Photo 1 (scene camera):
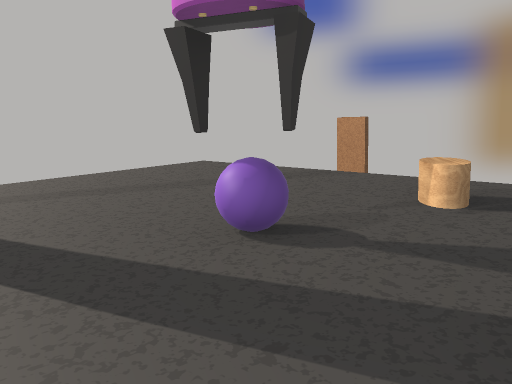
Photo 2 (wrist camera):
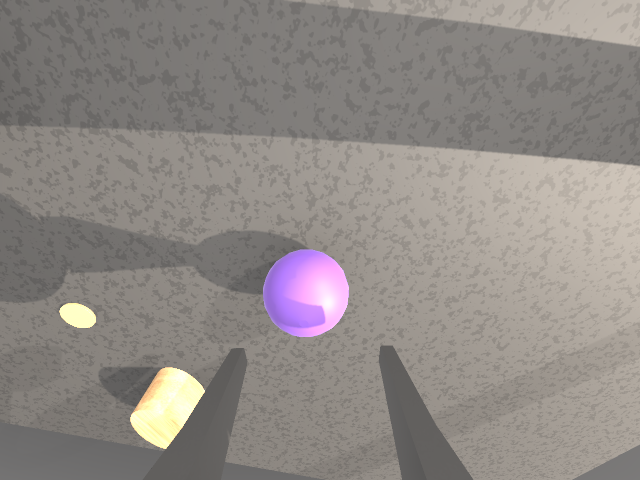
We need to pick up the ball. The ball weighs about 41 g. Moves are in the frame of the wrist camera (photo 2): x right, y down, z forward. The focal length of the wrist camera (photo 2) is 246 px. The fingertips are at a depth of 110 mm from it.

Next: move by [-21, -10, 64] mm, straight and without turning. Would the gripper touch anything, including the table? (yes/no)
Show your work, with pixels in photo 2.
Path of the gripper's tip: [312, 353] to [285, 297]
Height above the table: 68 mm to 6 mm
After 39 mm, a finger hits the ball at [345, 309].
Answer: yes

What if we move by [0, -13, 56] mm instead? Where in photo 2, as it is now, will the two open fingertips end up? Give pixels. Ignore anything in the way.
[270, 296] and [359, 294]

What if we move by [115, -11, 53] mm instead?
[443, 301] and [534, 299]

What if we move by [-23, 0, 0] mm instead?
[194, 354] and [328, 352]

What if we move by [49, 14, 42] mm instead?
[344, 344] and [441, 343]
